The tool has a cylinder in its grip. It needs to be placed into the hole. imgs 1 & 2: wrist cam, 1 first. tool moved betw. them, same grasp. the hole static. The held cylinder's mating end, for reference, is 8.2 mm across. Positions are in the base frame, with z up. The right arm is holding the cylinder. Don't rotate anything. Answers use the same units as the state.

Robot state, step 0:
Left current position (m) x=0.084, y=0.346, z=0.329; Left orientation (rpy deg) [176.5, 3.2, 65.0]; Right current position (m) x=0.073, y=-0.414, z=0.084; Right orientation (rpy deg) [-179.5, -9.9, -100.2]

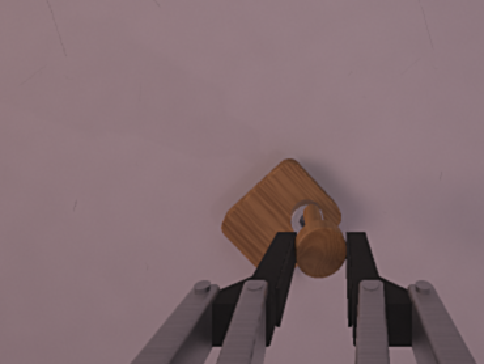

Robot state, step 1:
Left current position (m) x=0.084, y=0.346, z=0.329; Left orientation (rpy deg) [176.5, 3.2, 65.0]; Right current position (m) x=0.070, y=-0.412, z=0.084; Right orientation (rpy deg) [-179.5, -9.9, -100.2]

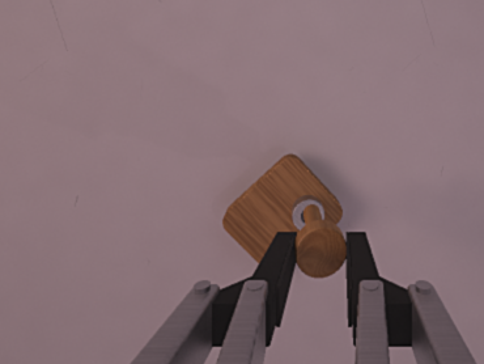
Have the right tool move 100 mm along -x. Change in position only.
x=-0.100, y=0.000, z=0.000
